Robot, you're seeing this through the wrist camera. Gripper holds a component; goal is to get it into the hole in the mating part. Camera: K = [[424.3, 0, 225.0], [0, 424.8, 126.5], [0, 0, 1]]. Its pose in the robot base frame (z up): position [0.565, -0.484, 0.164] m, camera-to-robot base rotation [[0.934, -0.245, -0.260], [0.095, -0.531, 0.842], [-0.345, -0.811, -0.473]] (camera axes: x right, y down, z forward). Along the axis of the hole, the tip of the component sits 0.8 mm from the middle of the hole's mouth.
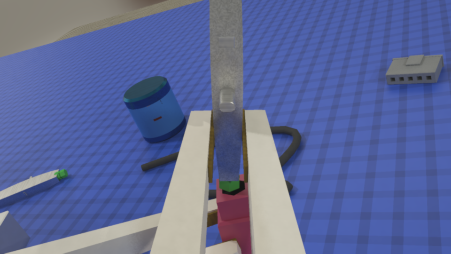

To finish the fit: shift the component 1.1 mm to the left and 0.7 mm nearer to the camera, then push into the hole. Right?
Not yet. That move goes the wrong way. Swing the component's rear end 11 deg to the left and 4 deg further from the camera, pivoting on its tip. Shift the component 1.1 mm to the right and 0.7 mm nearer to the camera. Then push it straight in.
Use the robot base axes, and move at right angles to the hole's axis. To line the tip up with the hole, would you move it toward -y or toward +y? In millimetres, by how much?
0.4 mm -y
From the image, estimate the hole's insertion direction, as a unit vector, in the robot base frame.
[-0.13, -0.03, -0.99]
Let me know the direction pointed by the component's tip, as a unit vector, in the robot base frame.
[-0.33, -0.01, -0.94]
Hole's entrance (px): (233, 187)
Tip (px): (229, 184)
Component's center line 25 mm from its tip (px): (228, 116)
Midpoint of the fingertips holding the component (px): (228, 116)
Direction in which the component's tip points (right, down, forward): [0.02, 0.85, 0.52]
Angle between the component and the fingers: 90 deg
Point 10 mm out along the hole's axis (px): (226, 161)
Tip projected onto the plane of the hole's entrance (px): (229, 186)
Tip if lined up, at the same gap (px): (232, 185)
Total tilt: 12 deg
